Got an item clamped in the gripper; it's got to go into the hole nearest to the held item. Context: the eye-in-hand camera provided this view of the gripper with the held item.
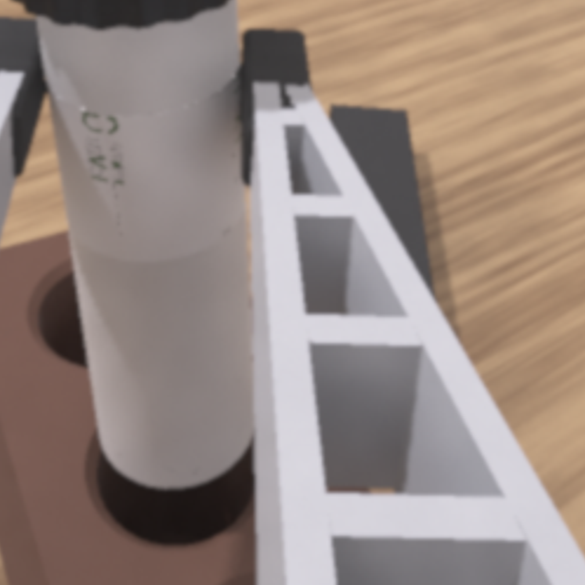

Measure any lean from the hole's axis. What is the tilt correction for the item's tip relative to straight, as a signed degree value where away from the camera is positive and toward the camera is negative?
+2.9°
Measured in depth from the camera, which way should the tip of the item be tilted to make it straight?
Away from the camera
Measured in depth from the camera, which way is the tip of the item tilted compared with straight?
Toward the camera
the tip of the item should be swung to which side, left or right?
left
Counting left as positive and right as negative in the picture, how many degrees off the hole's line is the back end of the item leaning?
5.5°
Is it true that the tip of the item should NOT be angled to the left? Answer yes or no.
no
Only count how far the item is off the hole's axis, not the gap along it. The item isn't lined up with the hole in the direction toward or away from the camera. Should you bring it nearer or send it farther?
Nearer
